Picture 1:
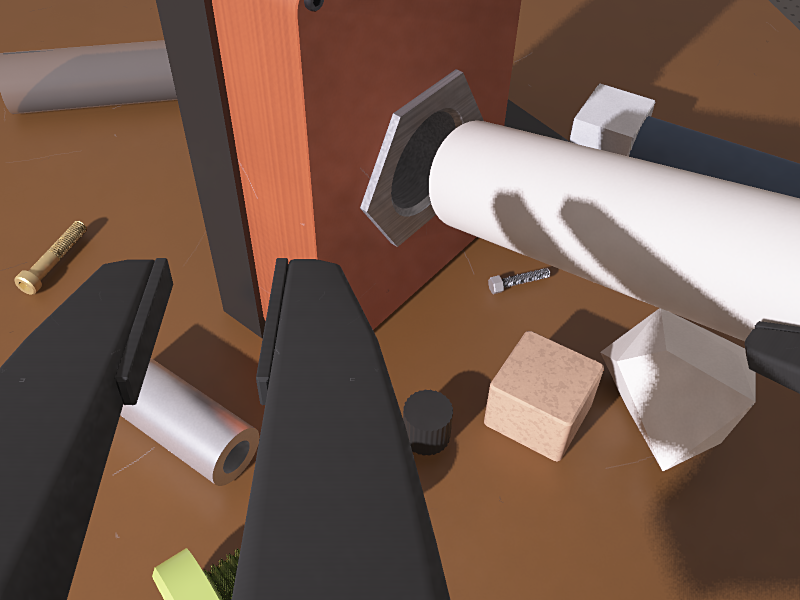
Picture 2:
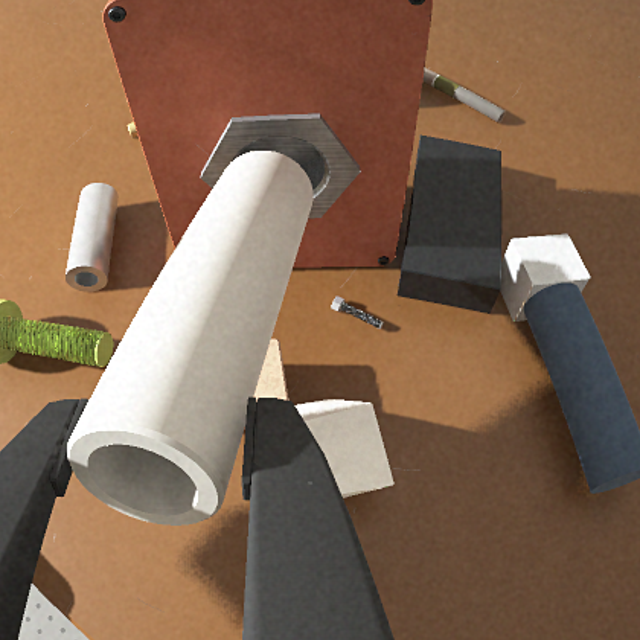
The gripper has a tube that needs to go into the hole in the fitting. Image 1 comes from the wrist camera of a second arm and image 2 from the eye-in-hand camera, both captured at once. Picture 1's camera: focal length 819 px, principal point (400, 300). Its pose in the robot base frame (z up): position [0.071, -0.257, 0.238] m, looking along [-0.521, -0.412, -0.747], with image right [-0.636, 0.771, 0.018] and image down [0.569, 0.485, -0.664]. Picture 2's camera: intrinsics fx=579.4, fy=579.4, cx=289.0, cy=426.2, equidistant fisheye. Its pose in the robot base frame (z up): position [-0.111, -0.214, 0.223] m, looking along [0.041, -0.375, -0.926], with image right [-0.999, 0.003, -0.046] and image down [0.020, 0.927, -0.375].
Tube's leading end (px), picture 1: (470, 175)
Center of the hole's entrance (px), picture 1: (428, 163)
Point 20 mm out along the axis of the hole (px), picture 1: (478, 189)
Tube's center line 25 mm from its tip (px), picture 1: (529, 194)
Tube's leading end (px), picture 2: (266, 193)
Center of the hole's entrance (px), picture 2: (280, 173)
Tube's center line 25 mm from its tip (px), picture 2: (250, 226)
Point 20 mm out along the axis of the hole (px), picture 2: (279, 210)
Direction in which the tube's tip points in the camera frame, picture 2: [0.17, -0.75, 0.64]
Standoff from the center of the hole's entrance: 19.1 mm
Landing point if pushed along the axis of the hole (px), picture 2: (267, 158)
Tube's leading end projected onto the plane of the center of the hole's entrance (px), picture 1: (421, 149)
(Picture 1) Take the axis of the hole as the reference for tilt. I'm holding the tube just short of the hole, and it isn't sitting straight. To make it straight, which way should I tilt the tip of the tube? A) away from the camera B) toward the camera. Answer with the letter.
B
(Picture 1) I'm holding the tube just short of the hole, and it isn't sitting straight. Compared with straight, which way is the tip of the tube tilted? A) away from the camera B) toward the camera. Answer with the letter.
A
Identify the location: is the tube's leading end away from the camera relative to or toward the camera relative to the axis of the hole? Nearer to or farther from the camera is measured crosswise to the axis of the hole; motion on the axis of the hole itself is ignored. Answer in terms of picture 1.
Toward
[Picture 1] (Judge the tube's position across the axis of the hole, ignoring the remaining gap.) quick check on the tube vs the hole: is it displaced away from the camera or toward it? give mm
toward the camera, 8.8 mm
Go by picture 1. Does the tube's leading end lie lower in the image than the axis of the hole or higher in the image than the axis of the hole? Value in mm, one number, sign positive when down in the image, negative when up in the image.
-2.8
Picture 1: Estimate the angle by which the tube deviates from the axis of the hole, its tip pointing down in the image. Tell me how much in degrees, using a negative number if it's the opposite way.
7
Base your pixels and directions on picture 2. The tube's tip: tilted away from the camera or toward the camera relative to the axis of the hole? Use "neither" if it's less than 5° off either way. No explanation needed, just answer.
Away
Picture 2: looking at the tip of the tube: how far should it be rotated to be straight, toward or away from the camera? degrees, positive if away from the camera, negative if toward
-18°
